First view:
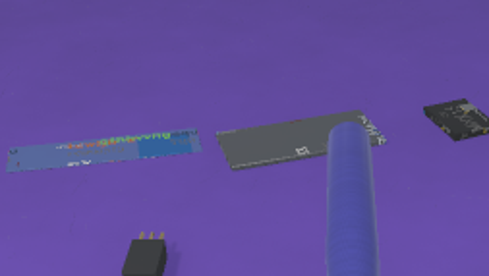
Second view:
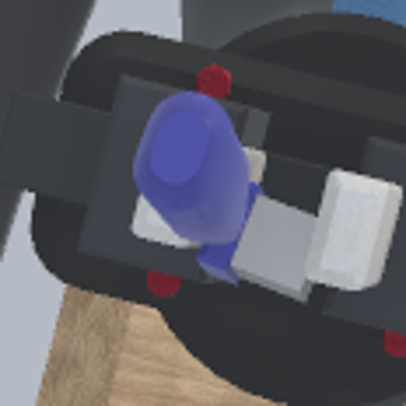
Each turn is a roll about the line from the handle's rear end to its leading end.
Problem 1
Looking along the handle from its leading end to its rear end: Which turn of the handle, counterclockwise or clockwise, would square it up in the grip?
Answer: counterclockwise
